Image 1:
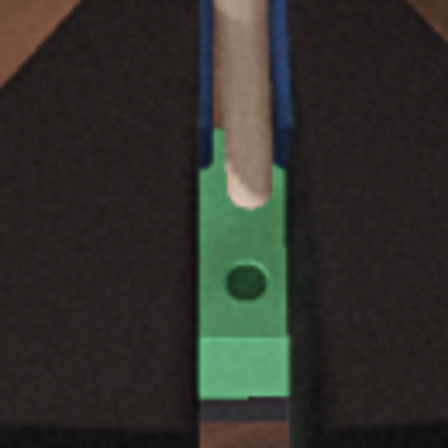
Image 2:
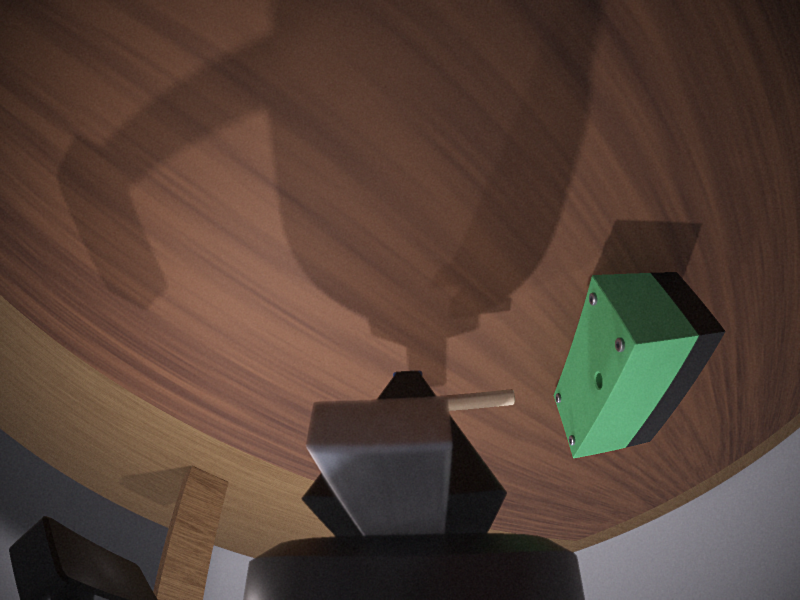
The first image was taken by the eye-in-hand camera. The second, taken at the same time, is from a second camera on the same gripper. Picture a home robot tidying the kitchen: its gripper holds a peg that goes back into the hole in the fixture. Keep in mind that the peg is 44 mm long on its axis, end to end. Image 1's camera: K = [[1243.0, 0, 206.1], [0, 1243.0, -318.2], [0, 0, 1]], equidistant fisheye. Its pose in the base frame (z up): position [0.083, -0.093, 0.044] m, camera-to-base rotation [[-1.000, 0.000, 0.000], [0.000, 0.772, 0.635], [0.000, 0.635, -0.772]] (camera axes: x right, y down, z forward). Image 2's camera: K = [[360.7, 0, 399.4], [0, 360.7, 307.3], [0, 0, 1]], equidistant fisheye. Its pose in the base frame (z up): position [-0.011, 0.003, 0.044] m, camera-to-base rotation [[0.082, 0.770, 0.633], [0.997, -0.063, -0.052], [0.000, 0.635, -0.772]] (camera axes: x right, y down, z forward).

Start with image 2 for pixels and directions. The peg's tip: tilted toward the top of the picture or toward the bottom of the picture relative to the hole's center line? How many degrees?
0°
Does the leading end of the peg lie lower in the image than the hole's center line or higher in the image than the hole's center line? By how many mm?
2 mm lower
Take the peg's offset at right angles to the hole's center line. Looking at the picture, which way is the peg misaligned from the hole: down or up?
Down
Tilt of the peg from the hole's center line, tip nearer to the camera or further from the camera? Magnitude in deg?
3° nearer
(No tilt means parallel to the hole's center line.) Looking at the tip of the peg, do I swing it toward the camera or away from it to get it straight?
Away
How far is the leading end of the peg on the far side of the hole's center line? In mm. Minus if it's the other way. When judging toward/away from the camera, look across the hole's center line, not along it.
-1
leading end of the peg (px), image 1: [250, 190]
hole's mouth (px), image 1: [247, 280]
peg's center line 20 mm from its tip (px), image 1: [245, 91]
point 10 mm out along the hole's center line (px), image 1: [249, 249]
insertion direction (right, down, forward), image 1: [0.00, 0.77, 0.64]
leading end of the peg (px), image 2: [513, 396]
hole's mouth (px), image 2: [598, 380]
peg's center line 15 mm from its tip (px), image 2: [465, 401]
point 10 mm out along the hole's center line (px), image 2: [571, 384]
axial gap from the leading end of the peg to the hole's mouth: 30 mm
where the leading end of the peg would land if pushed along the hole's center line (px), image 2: [599, 385]
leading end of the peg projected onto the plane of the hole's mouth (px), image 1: [243, 293]
